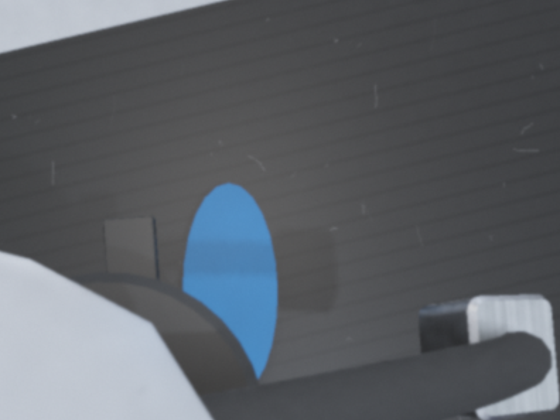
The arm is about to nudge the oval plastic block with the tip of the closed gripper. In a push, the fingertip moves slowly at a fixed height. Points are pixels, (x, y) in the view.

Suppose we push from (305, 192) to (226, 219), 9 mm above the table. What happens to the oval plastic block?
It slides, and turns counterclockwise by about 15° (seen from above).
